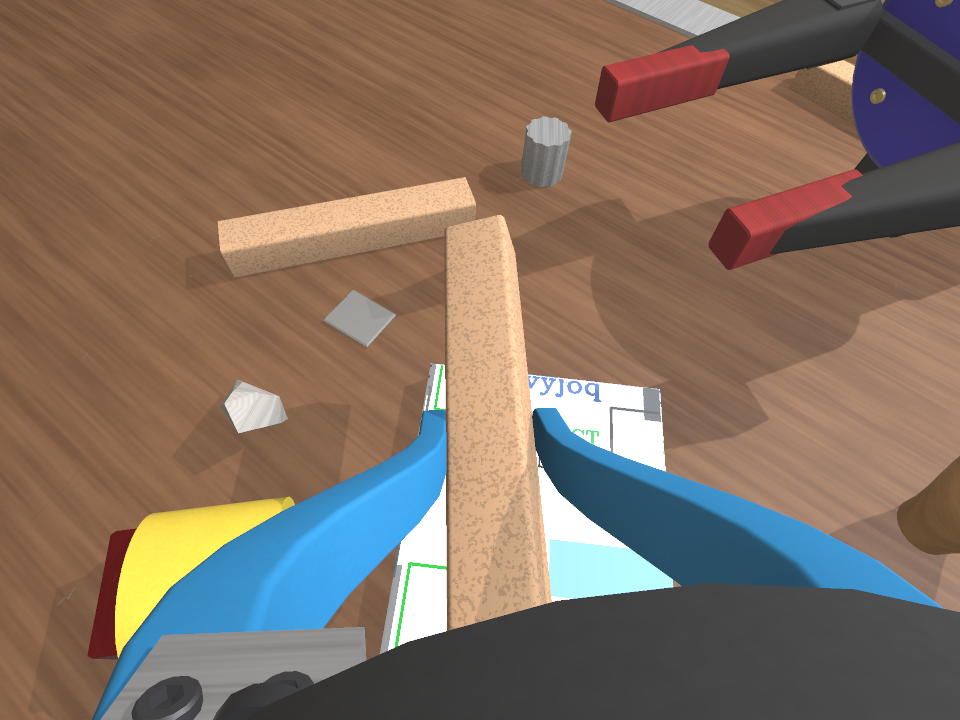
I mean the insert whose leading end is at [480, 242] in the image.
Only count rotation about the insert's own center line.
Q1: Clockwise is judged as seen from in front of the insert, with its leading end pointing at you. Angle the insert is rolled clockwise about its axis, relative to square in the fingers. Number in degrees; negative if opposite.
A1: 17

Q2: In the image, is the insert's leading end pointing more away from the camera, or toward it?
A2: away

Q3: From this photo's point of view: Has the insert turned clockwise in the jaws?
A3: no
